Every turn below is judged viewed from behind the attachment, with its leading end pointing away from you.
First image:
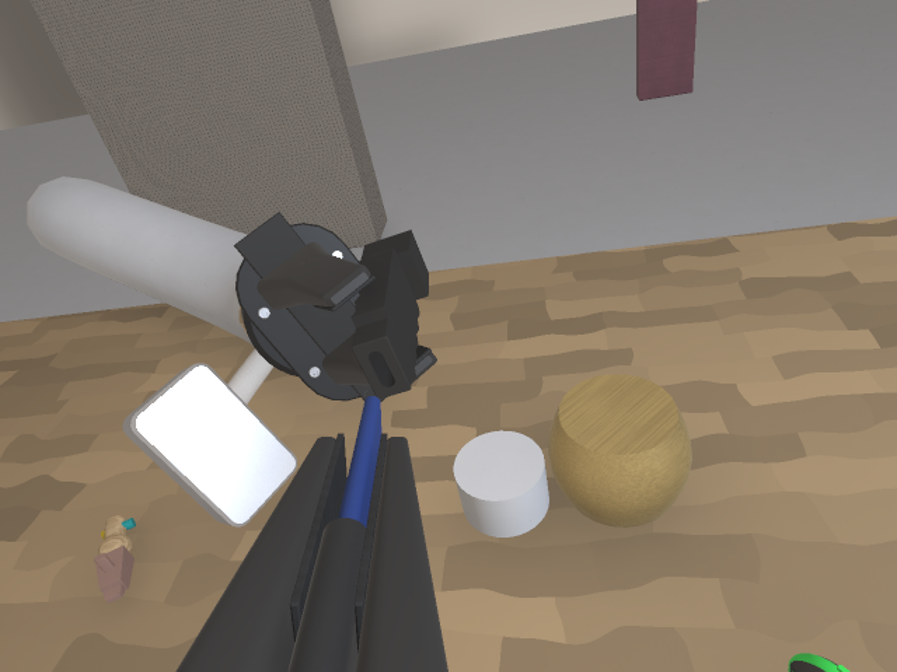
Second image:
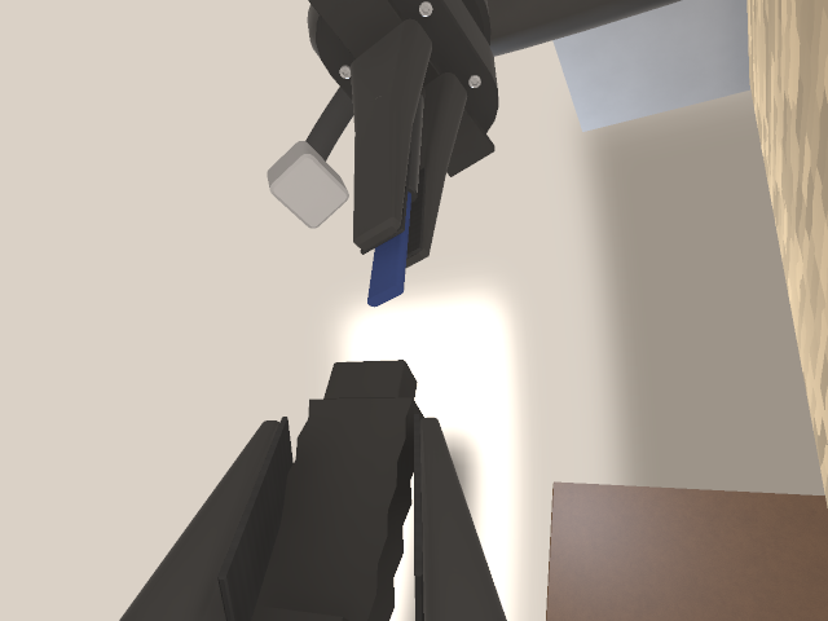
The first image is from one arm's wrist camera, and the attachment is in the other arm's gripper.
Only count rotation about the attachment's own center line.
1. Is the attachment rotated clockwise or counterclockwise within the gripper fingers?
counterclockwise
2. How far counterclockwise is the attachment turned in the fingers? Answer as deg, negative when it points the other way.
17
